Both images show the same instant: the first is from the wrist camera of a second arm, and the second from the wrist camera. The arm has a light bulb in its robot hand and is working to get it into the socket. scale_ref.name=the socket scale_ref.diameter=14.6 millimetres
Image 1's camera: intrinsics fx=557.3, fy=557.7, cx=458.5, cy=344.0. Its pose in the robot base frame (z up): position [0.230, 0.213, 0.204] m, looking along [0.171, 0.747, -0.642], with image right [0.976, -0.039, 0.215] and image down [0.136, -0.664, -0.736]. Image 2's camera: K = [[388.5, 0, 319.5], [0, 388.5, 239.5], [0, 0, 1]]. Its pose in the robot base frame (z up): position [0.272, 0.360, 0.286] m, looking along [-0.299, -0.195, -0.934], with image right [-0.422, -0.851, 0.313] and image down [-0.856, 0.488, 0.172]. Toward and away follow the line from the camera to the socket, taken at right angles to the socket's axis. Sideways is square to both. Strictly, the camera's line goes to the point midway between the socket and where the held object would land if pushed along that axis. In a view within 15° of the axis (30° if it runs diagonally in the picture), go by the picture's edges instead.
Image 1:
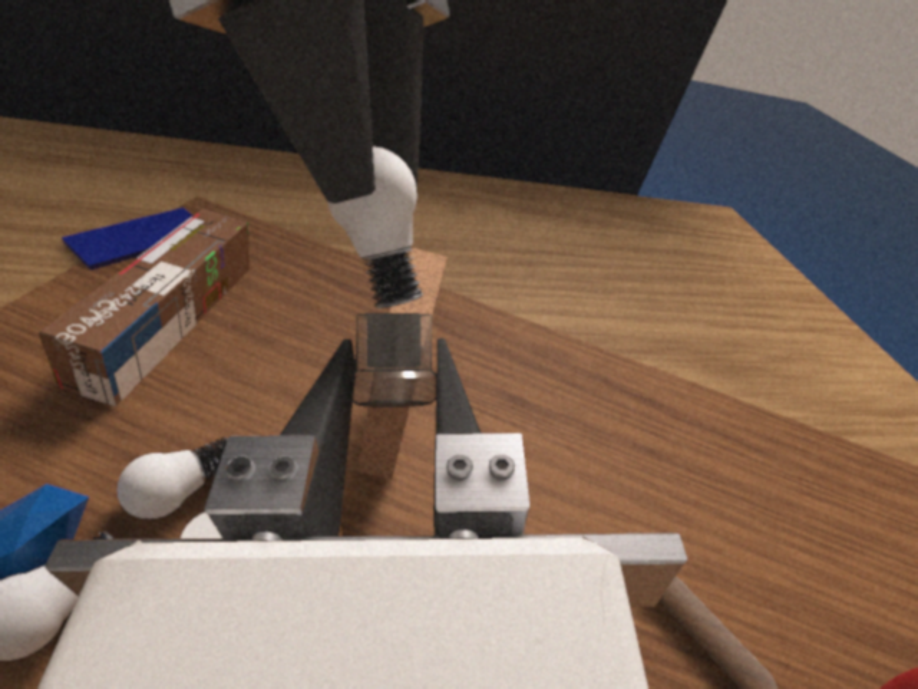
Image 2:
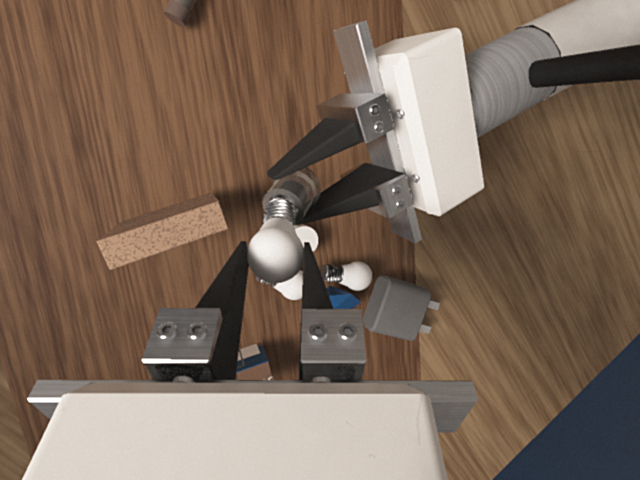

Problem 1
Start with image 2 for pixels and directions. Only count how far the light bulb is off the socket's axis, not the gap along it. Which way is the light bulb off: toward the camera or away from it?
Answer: Toward the camera, 1.5 mm.
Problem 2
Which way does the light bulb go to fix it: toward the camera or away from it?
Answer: Away from the camera, 1.5 mm.
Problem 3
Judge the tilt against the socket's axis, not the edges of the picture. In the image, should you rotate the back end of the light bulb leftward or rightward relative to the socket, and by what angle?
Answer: Leftward, 18°
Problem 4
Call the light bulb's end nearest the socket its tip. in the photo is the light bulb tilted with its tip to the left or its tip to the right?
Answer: left
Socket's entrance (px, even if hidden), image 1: (394, 314)
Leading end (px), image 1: (399, 302)
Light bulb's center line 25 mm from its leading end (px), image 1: (375, 209)
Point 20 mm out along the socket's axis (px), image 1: (393, 241)
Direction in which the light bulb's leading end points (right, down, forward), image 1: [0.22, 0.95, 0.22]
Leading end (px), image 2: (280, 209)
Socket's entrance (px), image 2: (283, 208)
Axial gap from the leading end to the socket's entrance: 3.4 mm
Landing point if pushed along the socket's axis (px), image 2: (283, 205)
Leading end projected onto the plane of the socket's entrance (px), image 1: (399, 314)
